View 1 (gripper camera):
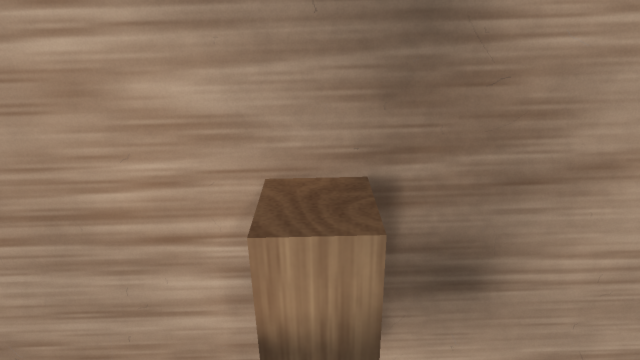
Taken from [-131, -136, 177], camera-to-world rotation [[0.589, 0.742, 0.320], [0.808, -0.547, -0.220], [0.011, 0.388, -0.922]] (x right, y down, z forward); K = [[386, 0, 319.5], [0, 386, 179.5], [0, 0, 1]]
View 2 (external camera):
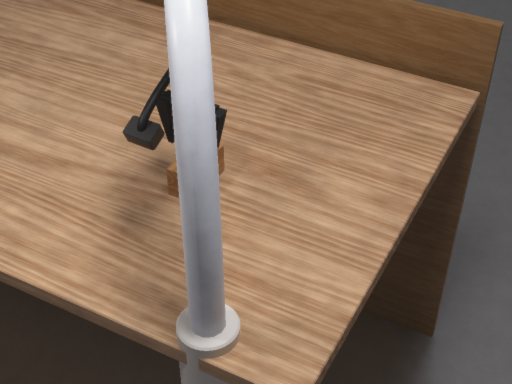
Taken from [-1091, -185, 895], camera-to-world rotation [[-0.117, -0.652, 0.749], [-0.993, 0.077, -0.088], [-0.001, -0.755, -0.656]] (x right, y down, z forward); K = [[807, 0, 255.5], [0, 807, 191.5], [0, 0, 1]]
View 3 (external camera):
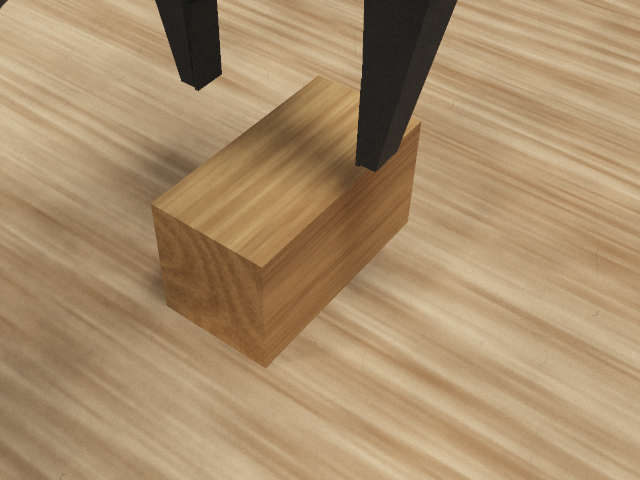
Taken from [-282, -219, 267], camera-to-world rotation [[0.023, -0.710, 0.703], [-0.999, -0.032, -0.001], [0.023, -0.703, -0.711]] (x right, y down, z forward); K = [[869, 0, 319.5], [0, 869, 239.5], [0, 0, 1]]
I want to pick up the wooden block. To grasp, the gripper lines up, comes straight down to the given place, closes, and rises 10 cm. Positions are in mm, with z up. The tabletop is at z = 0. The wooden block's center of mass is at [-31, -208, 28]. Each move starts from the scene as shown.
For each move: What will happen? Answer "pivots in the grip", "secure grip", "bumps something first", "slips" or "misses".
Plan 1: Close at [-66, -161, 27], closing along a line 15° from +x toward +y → slips
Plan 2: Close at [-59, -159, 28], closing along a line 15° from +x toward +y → slips
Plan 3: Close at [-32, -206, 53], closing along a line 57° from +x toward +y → secure grip
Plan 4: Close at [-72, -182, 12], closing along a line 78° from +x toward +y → slips
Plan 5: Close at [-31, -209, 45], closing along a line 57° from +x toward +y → secure grip
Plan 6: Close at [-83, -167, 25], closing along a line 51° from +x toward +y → misses
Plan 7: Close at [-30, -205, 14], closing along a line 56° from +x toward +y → secure grip
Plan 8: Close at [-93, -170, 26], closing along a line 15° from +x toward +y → bumps something first
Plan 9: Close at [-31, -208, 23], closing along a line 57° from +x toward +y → secure grip
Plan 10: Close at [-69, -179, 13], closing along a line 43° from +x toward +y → secure grip
